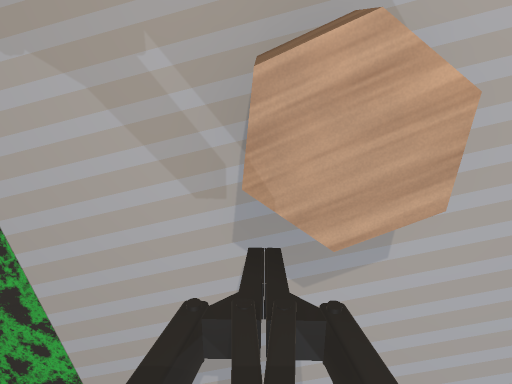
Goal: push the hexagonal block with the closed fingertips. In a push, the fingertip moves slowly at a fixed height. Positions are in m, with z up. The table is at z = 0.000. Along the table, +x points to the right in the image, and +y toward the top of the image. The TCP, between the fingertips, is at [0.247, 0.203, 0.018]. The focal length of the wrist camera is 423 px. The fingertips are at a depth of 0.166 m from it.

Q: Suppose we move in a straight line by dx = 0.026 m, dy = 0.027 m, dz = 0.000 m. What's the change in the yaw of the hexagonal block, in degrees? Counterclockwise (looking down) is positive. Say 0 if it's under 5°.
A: 16

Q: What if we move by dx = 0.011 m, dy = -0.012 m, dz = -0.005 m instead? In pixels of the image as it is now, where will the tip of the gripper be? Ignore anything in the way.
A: [290, 283]
